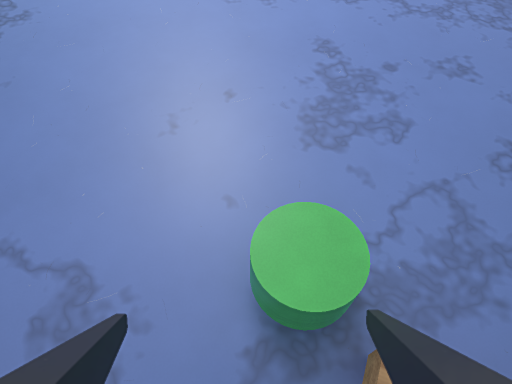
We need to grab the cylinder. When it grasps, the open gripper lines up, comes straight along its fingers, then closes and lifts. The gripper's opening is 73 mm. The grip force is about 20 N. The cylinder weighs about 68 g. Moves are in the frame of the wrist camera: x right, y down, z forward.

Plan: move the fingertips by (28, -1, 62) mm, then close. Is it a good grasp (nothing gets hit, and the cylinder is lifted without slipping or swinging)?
Yes
